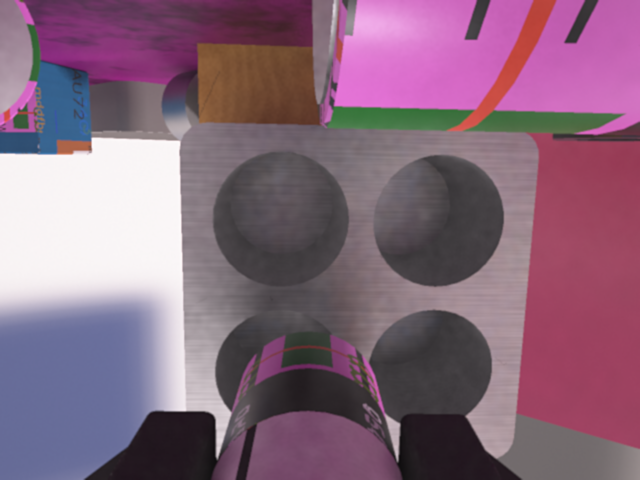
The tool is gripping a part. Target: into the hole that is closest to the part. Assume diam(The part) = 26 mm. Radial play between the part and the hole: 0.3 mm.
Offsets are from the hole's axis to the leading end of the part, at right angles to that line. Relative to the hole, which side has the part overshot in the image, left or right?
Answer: Right
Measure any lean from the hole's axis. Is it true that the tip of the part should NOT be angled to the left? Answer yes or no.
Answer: no
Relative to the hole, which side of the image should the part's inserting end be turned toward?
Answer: Left
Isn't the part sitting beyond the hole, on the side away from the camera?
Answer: Yes
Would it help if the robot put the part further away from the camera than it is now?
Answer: No
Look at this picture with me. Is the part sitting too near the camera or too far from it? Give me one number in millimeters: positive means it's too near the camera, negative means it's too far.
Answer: -1 mm
